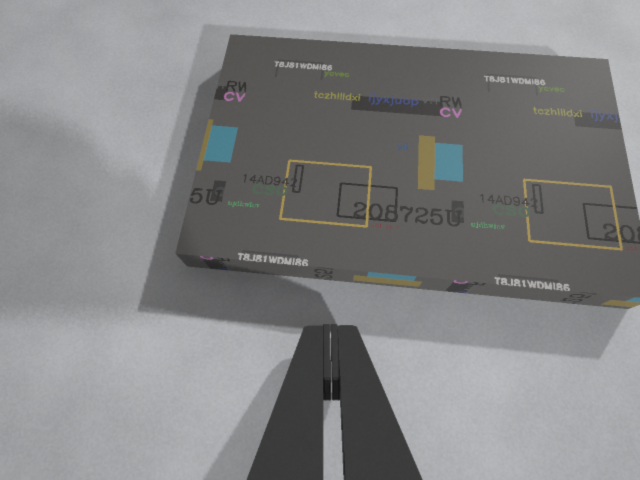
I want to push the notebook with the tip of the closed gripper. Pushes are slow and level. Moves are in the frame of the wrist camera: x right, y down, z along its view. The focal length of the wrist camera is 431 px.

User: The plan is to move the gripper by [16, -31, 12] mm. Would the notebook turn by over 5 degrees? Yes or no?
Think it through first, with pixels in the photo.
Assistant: The push goes from [330, 333] to [382, 222].
In the photo, it goes mostly up.
The center of mass is at [408, 157].
The push's line passes through the center of mass.
Pushing up, through the center of mass, slides it with almost no turn.
Answer: No

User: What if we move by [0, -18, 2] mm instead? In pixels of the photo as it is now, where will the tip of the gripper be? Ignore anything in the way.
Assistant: [330, 265]

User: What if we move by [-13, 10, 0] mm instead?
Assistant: [282, 370]
